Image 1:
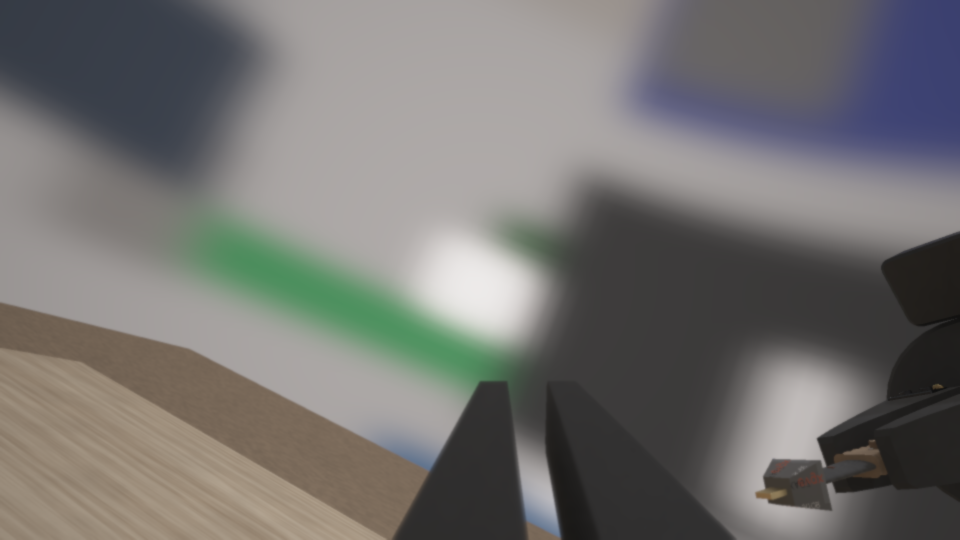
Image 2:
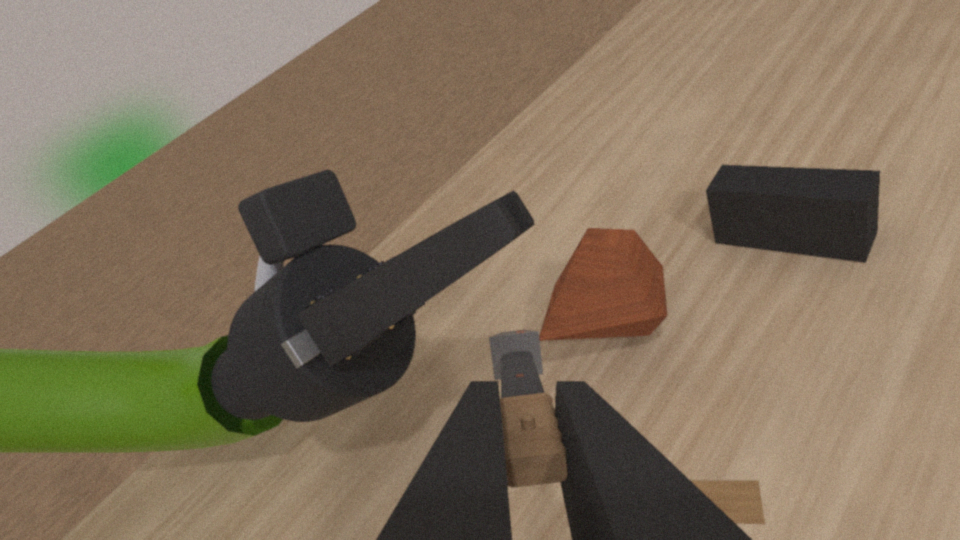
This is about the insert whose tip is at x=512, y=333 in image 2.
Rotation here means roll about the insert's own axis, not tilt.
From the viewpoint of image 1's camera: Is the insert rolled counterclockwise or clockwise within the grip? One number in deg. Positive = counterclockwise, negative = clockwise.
-7
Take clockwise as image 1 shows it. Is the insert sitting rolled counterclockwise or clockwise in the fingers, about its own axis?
Clockwise
